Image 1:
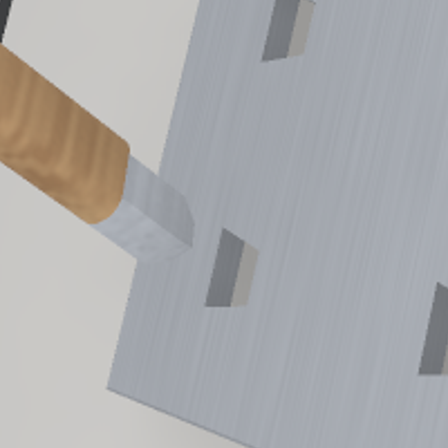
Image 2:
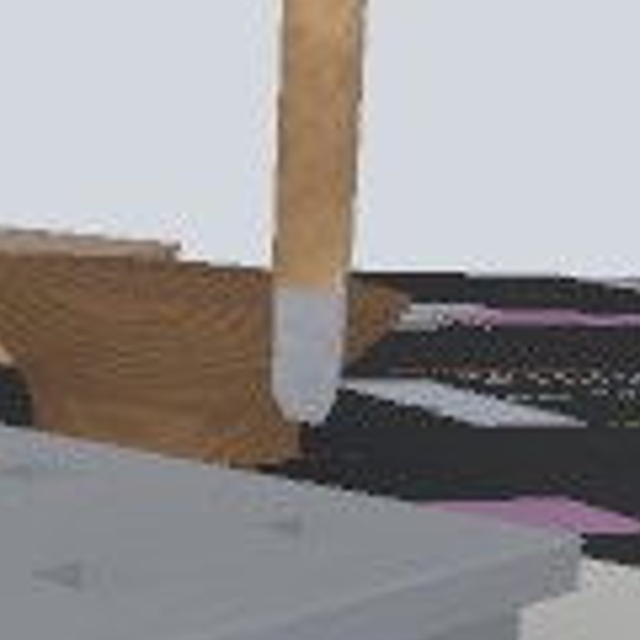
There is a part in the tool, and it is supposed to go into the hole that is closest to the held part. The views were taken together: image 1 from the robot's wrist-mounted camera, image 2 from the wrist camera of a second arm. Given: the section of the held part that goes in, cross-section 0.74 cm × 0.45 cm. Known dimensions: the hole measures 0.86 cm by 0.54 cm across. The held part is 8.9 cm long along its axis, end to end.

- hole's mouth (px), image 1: (233, 272)
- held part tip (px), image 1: (183, 239)
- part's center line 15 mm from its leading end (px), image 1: (81, 162)
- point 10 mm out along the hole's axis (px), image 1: (171, 260)
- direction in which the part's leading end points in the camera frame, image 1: [0.65, 0.56, 0.51]
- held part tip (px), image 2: (306, 410)
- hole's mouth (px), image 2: (312, 527)
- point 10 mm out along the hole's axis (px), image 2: (323, 391)
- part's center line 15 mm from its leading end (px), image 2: (314, 217)
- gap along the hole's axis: 8.8 mm
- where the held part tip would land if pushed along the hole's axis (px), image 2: (295, 531)
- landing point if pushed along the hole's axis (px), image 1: (237, 250)
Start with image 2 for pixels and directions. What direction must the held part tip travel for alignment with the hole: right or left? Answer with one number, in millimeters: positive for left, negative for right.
-1.1
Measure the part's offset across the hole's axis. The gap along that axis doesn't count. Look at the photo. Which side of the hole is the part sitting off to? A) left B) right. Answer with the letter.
A
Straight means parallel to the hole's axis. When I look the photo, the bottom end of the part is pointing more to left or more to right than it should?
right
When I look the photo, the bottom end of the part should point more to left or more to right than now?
left
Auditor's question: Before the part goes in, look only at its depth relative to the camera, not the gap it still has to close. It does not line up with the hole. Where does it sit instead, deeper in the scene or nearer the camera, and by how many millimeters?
Nearer the camera, 2.0 mm
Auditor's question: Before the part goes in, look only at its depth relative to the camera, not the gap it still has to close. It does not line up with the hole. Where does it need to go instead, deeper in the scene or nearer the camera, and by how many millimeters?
Deeper in the scene, 2.0 mm
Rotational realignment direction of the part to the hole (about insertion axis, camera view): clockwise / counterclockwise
clockwise
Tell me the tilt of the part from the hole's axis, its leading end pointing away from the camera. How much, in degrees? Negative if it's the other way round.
21
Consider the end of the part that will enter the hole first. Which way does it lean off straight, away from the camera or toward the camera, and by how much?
Away from the camera, 21°
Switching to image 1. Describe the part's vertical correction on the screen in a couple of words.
Move it down
